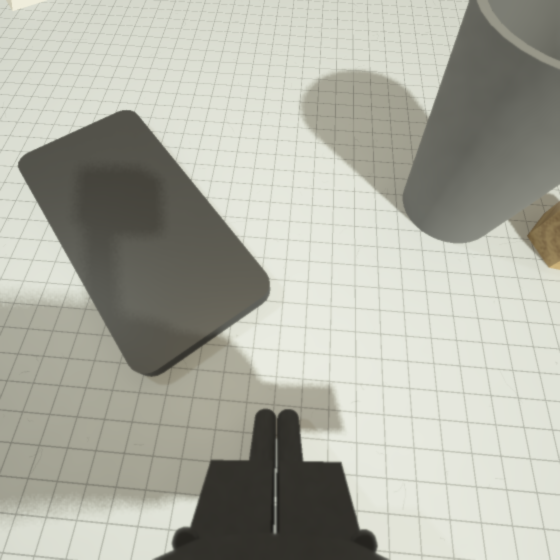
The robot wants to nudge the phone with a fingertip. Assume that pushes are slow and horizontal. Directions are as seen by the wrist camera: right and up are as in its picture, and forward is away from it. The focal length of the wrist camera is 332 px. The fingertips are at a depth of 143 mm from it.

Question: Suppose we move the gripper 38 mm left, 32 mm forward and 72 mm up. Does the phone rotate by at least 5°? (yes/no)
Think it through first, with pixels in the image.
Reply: The push goes from (276, 422) to (204, 260).
In the image, it goes mostly up.
The center of mass is at (137, 222).
The push's line passes right of the center of mass.
Pushing up, right of the center of mass, turns it counterclockwise.
Answer: yes
